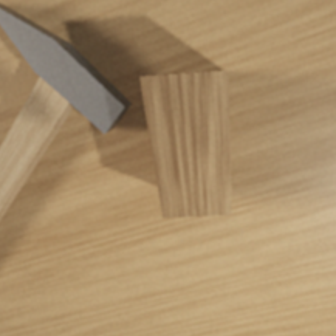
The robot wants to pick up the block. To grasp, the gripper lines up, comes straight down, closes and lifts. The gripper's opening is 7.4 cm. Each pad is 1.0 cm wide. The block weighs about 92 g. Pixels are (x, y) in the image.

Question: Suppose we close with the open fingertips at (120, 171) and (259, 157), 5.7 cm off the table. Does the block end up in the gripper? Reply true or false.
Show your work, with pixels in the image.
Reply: Way in: clear.
Between the pads: nothing. They close 0.9 cm short of it.
Answer: false
